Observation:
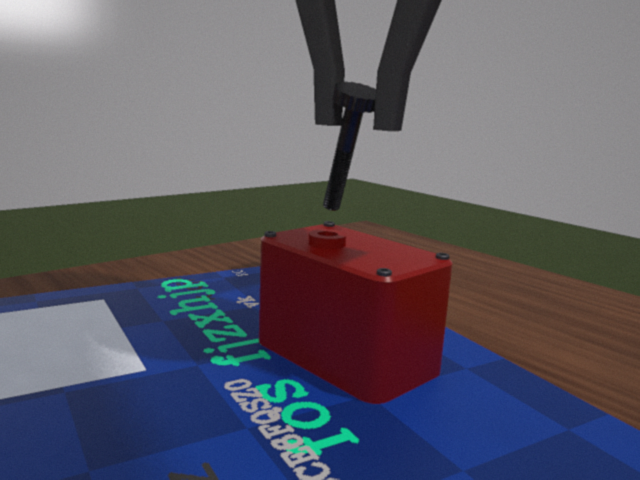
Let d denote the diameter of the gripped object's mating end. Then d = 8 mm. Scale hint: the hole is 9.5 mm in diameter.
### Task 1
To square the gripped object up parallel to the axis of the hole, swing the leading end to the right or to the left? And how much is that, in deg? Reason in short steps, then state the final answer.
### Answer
Leading end at (331, 206)
50 mm back along its center line: (357, 98)
If it were straight, that would be at (337, 90)
The difference has a component of 19.4 px to the right
At about 2.45 px/mm, that's 19.4 / 2.45 = 7.9 mm
Its top leans asin(7.9 / 50) = 9° that way, so its leading end points to the left
Answer: Right, 9 degrees
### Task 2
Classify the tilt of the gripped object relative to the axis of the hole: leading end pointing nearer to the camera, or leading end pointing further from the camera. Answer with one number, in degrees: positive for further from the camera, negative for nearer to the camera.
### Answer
18
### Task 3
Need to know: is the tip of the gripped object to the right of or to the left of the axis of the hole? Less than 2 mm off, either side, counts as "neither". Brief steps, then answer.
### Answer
Leading end at (331, 206), hole at (327, 233)
Gap along the axis ≈ 12.5 mm
Pushed straight in, it lands at (329, 233)
Its miss has a component of 2.1 px to the right
Scale that way ≈ 2.23 px/mm
Offset = 2.1 / 2.23 = 0.9 mm
Answer: neither
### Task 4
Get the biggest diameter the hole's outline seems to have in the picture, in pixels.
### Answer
21 px
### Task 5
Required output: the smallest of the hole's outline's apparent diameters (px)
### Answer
5 px
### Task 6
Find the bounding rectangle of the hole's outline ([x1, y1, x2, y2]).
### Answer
[317, 231, 338, 236]
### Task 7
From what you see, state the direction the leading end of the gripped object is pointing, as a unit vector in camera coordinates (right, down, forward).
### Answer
[-0.19, 0.82, 0.53]
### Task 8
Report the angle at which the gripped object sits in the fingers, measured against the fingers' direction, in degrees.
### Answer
20 degrees
